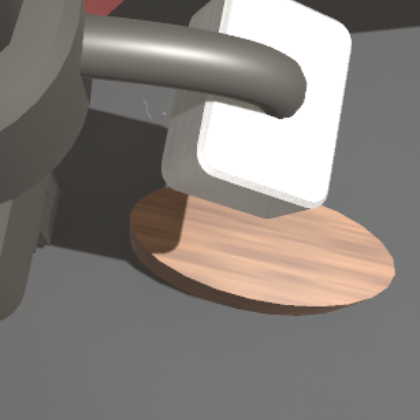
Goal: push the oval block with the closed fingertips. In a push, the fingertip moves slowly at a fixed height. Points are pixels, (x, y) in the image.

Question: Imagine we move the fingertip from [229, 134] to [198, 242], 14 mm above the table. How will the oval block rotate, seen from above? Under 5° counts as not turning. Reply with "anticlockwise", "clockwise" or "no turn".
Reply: anticlockwise
